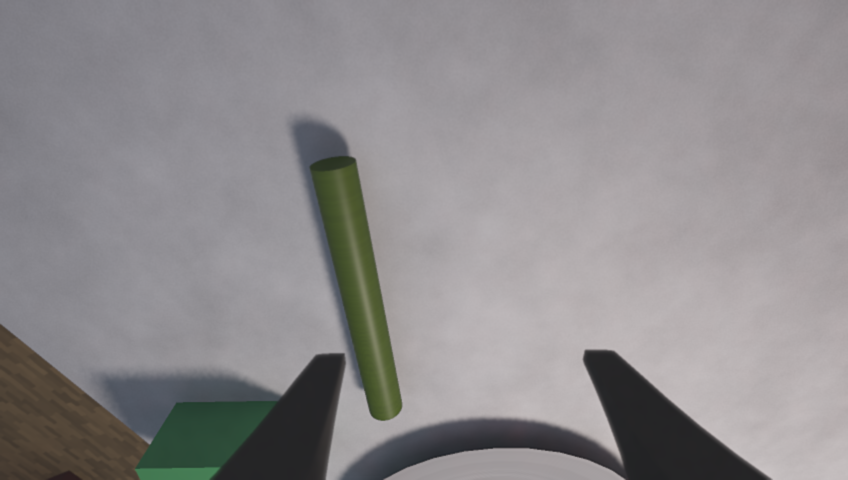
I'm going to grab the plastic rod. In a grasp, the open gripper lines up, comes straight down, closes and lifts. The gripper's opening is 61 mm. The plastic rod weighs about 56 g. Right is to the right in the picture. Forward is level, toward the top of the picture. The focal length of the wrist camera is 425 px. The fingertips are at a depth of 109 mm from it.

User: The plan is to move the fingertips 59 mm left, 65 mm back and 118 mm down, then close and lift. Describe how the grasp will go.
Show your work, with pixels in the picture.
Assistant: Open fingertips: [283, 296] and [390, 294]
Their height above the table: 4 mm
Way in: clear.
The fingers overlap it by 18 mm from their tips.
Width at the pads: 22 mm
Once gripped, the pads press on it head-on.
Weight: about 56 g
Center of mass: [363, 304], 2 mm horizontally from the middle of where it's gripped
The pads can hold that.
Answer: It's held firmly, and lifts cleanly.
